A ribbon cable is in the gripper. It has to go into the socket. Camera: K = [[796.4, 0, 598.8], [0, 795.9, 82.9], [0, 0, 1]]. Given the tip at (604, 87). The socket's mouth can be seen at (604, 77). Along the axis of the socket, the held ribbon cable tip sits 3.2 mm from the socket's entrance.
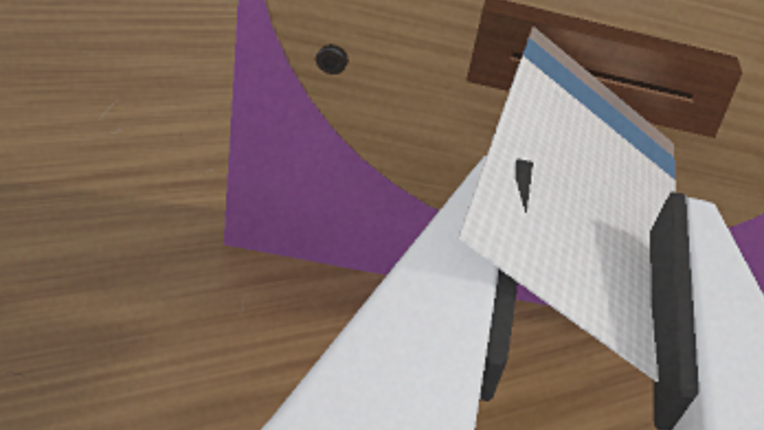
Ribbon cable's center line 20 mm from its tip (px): (596, 159)
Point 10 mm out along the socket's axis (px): (606, 112)
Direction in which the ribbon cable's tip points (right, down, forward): [0.06, -0.45, 0.89]
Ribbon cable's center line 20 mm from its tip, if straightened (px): (608, 168)
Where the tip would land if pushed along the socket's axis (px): (604, 77)
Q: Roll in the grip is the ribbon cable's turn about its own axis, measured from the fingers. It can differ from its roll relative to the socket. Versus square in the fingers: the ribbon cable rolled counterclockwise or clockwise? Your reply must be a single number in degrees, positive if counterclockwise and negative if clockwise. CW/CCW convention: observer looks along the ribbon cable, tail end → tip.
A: -26
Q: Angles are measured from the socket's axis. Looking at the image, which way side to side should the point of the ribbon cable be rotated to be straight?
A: Left
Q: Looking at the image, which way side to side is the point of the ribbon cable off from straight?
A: Right
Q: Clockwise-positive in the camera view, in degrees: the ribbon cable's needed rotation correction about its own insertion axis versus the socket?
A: -26°
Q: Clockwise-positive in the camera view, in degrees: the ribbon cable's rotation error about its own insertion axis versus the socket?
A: 26°
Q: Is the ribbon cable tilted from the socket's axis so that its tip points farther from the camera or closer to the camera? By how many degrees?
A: 4° farther
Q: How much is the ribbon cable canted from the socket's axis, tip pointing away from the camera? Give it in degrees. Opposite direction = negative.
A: 4
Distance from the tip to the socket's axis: 0 mm
